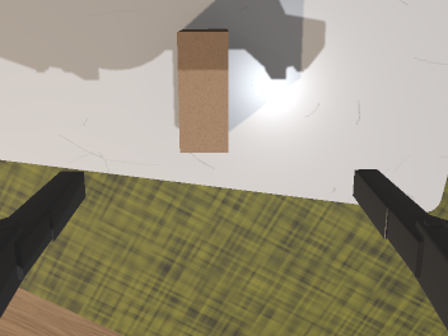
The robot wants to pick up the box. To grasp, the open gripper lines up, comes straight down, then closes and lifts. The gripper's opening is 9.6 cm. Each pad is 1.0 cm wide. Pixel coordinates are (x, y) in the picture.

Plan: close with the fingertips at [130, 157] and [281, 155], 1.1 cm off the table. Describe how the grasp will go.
The fingers miss it, and close on air.
